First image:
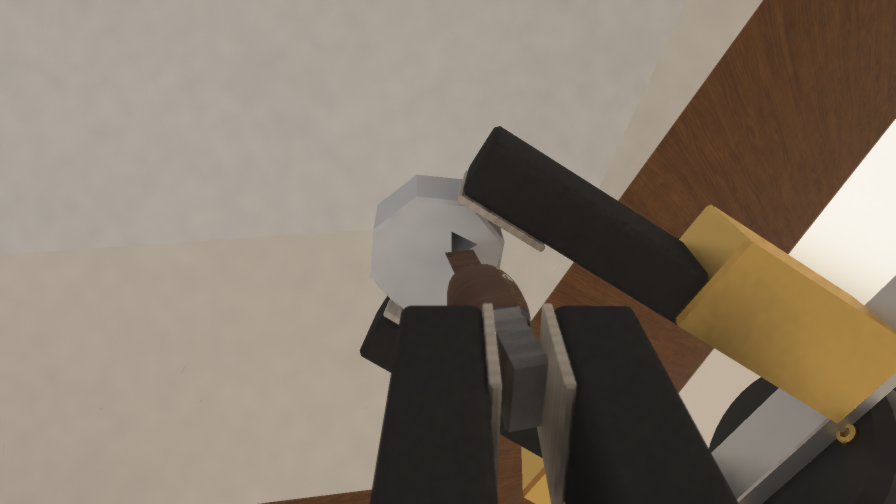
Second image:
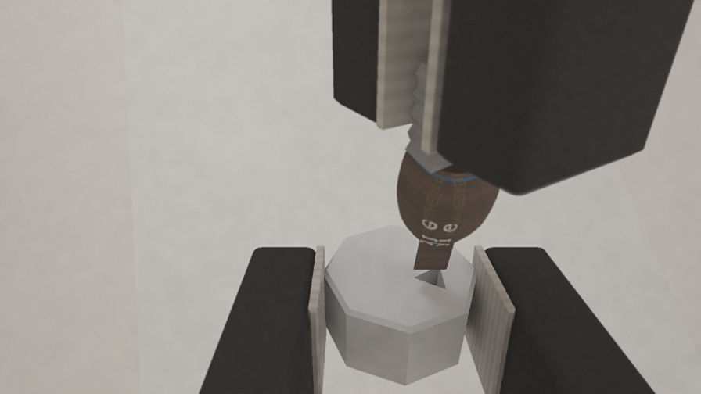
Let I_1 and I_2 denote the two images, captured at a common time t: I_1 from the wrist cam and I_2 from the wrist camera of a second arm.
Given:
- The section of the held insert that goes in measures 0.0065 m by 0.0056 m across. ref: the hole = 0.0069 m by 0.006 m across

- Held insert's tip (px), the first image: (458, 257)
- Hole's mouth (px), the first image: (460, 245)
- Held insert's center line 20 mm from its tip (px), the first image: (484, 310)
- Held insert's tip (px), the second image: (428, 262)
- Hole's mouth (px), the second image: (432, 277)
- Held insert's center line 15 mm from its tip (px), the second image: (441, 210)
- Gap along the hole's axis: 4 mm
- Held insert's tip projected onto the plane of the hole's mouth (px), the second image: (426, 277)
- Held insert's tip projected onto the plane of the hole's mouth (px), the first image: (457, 249)
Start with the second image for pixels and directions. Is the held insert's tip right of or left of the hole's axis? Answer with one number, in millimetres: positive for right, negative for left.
-1
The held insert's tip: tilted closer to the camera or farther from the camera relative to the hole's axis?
Farther
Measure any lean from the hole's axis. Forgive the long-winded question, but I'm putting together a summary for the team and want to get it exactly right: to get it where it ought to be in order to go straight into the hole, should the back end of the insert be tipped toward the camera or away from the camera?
Away
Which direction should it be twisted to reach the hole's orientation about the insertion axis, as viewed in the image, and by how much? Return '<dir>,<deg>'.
clockwise,29.7
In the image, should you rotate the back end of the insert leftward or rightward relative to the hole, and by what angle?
Leftward, 4.1°
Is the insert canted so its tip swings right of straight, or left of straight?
Left
